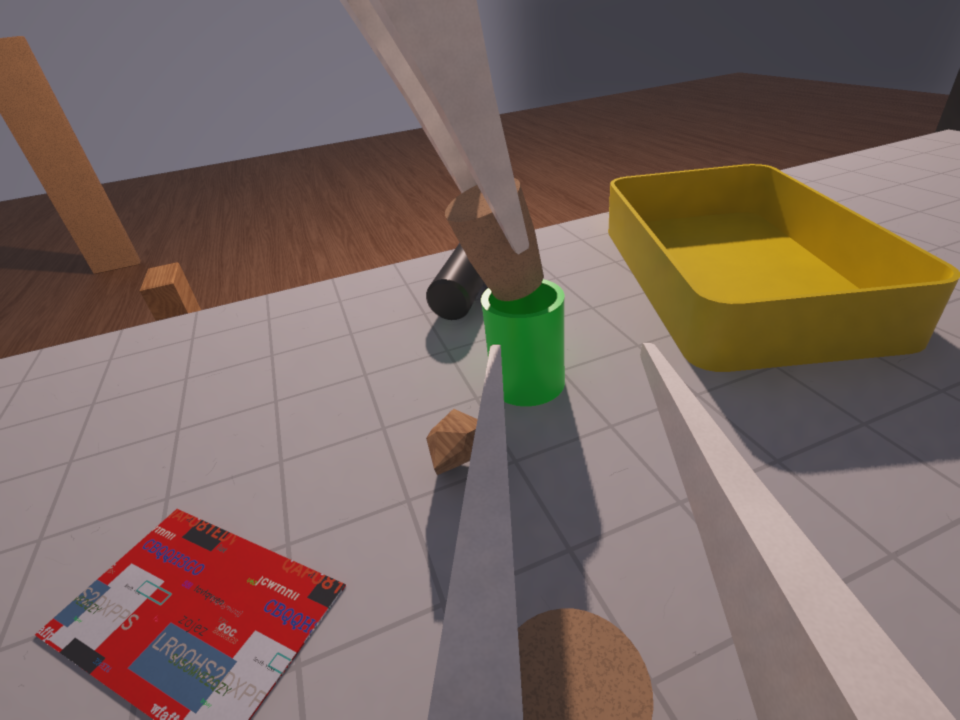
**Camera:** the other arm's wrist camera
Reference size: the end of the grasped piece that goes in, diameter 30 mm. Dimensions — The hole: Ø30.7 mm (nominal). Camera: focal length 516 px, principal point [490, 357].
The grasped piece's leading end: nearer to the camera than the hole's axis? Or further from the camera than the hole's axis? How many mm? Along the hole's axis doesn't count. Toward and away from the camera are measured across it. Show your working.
Lower end at [518, 283], hole at [522, 296]
Gap along the axis ≈ 4.8 mm
Pushed straight in, it lands at [518, 293]
Its miss has a component of 3.9 px further from the camera
Scale that way ≈ 1.09 px/mm
Offset = 3.9 / 1.09 = 3.6 mm
Answer: 3.6 mm further
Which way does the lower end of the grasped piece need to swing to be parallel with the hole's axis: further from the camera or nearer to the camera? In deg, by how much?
6 degrees nearer
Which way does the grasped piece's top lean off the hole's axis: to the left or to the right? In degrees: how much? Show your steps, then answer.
Lower end at [518, 283]
30 mm back along its center line: [493, 224]
If it were straight, that would be at [513, 217]
The difference has a component of 21.1 px to the left
At about 2.46 px/mm, that's 21.1 / 2.46 = 8.6 mm
Its top leans asin(8.6 / 30) = 17° that way, so its lower end points to the right
Answer: 17 degrees left
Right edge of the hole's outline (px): [557, 294]
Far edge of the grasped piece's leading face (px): [516, 269]
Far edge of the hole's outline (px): [521, 280]
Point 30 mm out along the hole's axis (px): [518, 231]
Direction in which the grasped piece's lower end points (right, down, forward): [0.37, 0.70, 0.61]
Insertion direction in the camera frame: [0.09, 0.81, 0.58]
